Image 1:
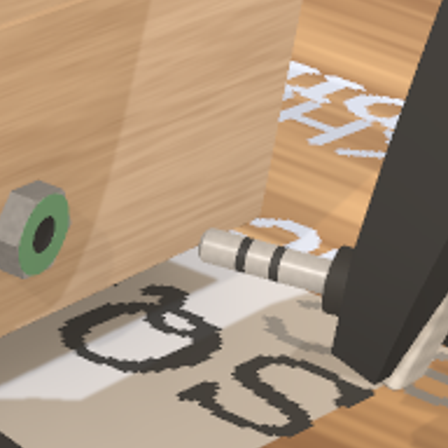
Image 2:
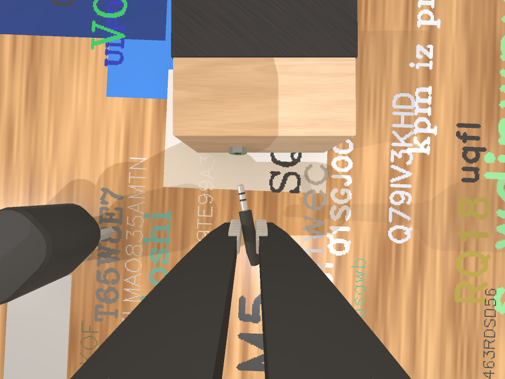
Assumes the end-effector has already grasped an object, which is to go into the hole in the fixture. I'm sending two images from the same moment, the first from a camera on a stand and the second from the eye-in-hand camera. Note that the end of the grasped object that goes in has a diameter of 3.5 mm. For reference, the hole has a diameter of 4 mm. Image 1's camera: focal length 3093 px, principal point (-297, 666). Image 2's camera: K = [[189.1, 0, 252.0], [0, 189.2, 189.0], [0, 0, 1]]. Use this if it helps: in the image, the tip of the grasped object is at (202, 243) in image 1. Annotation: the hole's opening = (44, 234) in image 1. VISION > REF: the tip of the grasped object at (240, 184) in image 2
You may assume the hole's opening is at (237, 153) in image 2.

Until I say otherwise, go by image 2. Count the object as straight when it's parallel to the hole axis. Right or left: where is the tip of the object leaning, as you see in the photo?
left
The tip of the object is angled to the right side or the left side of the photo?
It is angled to the left side.
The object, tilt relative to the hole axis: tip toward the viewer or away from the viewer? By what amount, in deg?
away, 2°
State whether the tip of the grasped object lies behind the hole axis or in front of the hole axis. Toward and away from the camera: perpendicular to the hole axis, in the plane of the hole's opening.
in front
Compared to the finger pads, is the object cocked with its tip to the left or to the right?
left
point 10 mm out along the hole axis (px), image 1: (124, 266)
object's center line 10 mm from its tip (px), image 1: (296, 268)
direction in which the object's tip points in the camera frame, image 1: [-0.87, -0.30, 0.39]
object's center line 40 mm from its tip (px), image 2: (254, 259)
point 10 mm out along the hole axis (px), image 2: (237, 171)
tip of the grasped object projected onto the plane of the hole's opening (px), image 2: (240, 151)
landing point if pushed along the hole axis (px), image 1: (59, 188)
